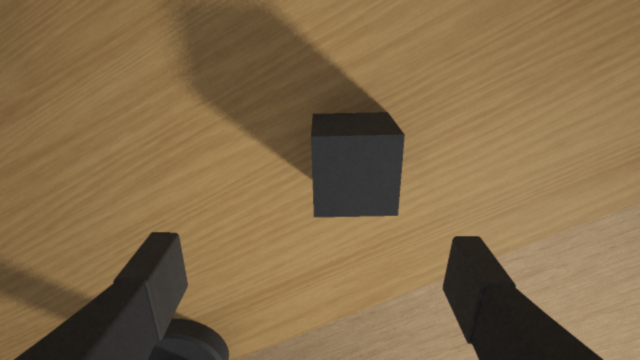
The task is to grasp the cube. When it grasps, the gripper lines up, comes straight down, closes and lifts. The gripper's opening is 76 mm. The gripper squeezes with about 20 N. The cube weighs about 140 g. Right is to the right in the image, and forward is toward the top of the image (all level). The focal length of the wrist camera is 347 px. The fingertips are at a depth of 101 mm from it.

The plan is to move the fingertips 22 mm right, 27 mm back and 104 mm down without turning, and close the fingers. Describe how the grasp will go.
The fingers miss it, and close on air.

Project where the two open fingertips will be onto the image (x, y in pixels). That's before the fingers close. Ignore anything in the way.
(290, 187) and (418, 189)
